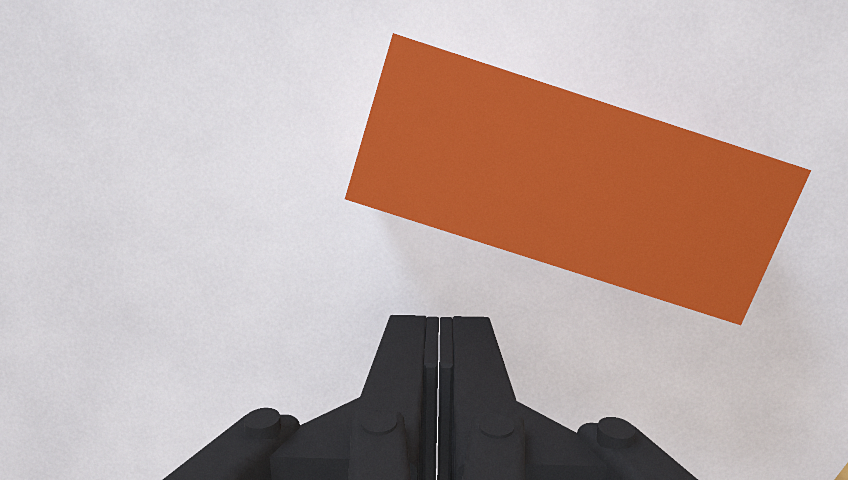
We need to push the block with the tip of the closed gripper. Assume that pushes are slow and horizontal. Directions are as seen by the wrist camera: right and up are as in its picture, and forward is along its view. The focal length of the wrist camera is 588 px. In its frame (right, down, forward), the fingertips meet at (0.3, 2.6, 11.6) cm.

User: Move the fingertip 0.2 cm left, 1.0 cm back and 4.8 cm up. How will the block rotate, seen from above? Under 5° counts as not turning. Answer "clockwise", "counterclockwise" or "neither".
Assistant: clockwise
